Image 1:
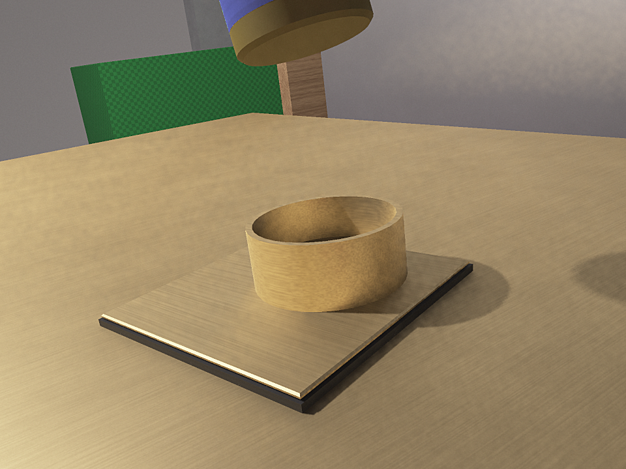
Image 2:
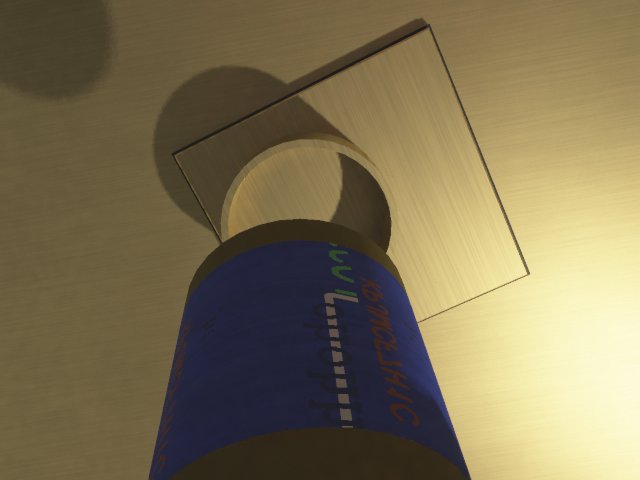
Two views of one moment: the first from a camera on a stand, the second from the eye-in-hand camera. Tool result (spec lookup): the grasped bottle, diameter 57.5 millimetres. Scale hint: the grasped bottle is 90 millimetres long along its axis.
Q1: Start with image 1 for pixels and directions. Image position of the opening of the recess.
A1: [323, 216]

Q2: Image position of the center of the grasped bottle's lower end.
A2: [306, 43]

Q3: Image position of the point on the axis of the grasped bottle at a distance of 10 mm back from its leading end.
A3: [299, 18]

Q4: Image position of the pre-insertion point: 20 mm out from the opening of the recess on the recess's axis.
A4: [318, 172]

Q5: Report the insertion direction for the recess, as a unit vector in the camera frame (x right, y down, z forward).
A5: [0.12, 0.94, 0.32]

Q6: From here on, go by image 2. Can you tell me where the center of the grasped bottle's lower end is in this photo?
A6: [296, 309]

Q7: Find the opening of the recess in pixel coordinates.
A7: [309, 228]

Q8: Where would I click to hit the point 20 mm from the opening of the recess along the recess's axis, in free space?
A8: [309, 243]

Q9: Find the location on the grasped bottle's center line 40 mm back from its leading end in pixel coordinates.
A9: [305, 434]

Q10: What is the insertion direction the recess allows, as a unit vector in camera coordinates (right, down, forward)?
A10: [0.00, -0.27, 0.96]

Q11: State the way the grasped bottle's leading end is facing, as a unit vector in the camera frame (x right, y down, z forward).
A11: [-0.07, -0.52, 0.85]

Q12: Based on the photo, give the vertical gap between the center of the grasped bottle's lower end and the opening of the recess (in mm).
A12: 73.2 mm

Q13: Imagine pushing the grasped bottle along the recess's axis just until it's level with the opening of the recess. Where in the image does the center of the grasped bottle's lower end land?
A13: [303, 233]

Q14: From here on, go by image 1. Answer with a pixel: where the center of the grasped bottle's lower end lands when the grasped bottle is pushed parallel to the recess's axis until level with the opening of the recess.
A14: [326, 214]

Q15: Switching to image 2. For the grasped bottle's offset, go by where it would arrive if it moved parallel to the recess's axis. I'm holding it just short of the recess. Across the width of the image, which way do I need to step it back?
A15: To the right.

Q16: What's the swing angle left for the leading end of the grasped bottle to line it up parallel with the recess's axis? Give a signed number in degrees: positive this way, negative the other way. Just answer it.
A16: -5

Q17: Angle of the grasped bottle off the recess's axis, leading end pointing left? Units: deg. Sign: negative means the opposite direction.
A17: +5

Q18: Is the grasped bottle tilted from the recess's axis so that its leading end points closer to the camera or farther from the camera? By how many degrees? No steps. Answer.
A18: Closer, 15°

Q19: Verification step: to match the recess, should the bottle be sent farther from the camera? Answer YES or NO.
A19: NO

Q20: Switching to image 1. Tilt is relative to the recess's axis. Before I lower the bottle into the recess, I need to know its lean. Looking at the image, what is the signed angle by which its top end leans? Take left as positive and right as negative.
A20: 10°

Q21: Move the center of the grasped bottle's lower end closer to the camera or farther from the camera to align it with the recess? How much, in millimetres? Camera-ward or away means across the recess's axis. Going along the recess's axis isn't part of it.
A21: Closer, 2.9 mm

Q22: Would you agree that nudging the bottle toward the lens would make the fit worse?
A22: No
